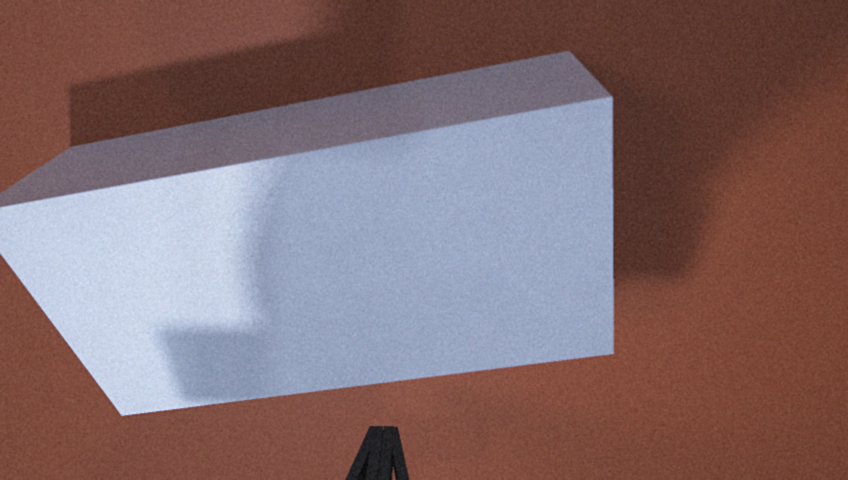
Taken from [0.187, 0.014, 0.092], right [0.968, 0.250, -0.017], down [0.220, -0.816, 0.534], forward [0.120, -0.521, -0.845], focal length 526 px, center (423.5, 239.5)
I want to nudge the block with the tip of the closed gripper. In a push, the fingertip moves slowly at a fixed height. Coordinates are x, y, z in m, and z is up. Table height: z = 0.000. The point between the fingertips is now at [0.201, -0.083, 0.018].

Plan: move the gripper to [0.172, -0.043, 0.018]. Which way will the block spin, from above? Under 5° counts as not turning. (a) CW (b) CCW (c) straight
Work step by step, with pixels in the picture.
The push goes from [384, 432] to [267, 260].
In the picture, it goes mostly up.
The center of mass is at [330, 245]. Projected to the push's height, it's at [325, 261].
The push's line passes left of the center of mass.
Pushing up, left of the center of mass, turns it clockwise.
Answer: a
